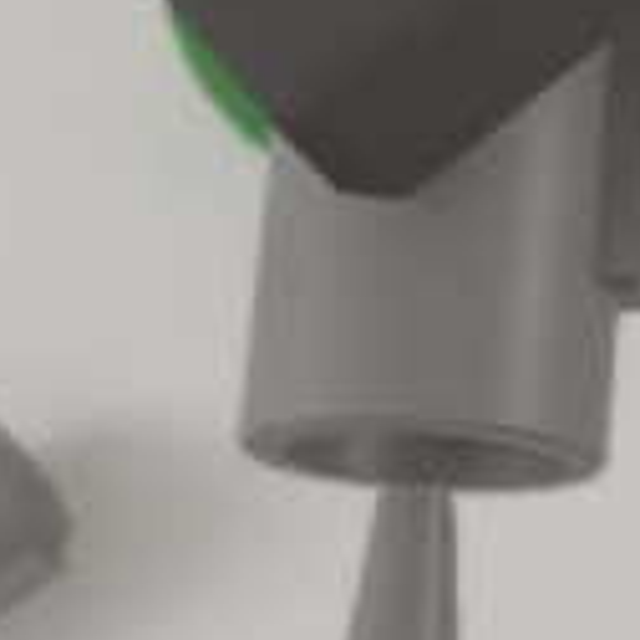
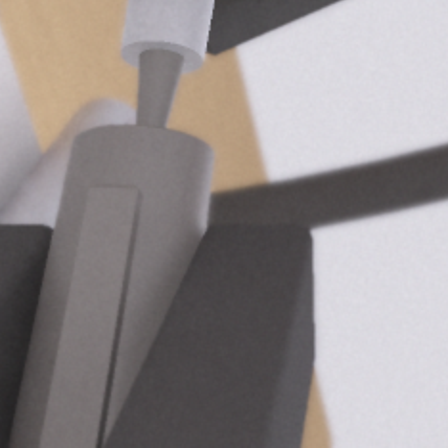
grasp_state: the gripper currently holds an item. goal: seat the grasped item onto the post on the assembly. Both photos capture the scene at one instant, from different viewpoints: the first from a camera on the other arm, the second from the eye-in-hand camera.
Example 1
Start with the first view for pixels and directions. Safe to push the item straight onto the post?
Yes. It's lined up and straight, so push it straight on.
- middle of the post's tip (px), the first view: [416, 496]
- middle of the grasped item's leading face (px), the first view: [425, 461]
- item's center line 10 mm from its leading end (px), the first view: [445, 242]
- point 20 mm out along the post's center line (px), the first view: [456, 65]
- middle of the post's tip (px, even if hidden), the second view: [149, 134]
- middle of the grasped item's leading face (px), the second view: [145, 147]
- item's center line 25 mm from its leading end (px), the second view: [105, 389]
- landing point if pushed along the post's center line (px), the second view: [147, 134]
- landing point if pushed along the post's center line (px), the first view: [422, 497]
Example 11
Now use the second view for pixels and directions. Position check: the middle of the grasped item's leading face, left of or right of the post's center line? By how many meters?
0.000 m
